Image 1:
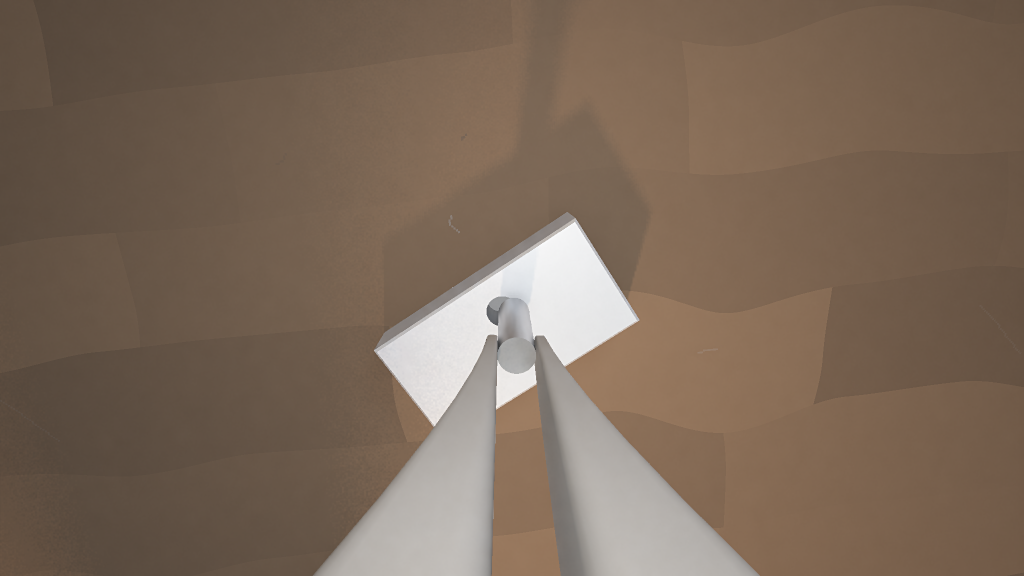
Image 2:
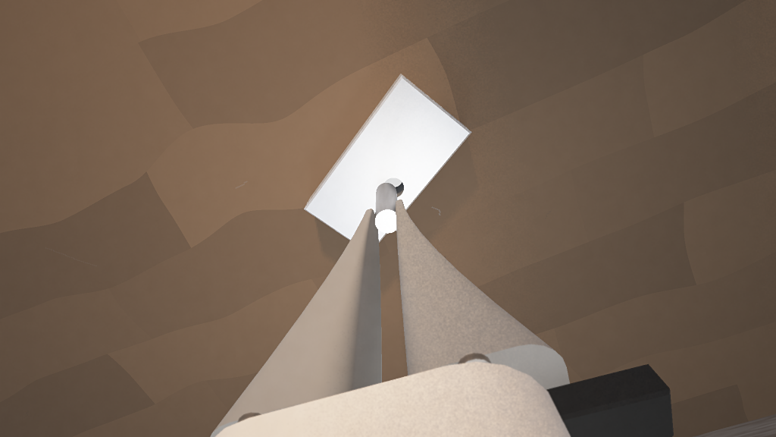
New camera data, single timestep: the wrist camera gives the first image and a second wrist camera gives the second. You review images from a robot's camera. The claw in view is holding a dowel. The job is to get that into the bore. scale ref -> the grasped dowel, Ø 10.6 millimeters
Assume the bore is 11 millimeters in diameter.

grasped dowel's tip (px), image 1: [513, 312]
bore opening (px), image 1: [502, 311]
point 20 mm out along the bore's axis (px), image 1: [503, 330]
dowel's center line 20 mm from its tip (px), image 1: [515, 331]
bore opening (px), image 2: [393, 187]
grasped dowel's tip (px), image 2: [386, 192]
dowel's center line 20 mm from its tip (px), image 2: [386, 205]
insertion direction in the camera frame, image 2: [0.01, -0.38, 0.93]
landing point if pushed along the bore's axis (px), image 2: [386, 190]
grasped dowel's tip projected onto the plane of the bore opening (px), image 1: [513, 310]
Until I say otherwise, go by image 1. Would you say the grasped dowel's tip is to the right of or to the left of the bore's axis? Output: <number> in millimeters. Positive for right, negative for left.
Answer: 4.0
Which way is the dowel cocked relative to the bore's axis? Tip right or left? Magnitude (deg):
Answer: right, 1 deg
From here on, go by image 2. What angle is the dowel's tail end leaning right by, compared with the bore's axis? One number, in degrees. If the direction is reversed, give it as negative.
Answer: 1
